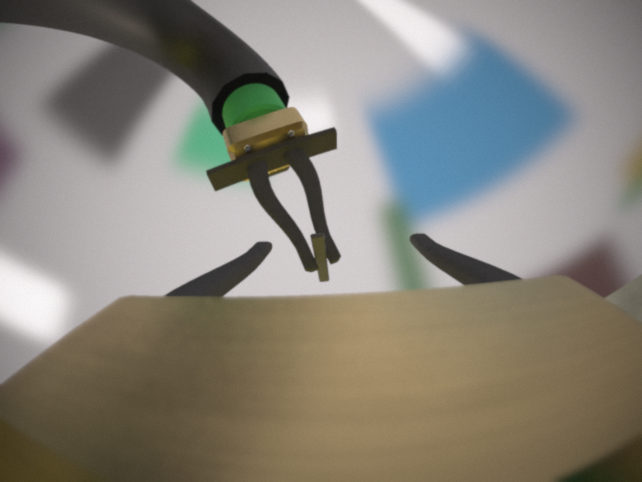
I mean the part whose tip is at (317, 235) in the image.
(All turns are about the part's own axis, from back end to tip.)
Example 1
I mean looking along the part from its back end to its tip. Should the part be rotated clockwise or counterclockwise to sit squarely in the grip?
clockwise
